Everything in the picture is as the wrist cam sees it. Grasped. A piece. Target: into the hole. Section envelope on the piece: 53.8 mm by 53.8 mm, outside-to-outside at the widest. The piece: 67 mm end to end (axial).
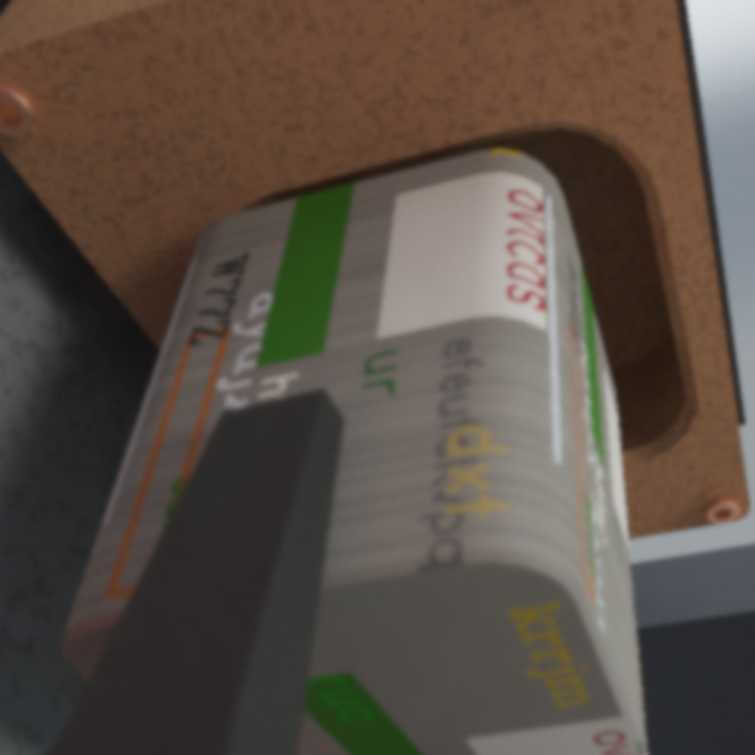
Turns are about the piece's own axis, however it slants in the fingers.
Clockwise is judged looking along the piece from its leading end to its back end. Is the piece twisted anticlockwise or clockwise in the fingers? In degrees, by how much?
anticlockwise, 2°
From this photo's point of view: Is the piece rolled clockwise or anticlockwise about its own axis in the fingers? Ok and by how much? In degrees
clockwise, 2°
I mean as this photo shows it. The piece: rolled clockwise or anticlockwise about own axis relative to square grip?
clockwise
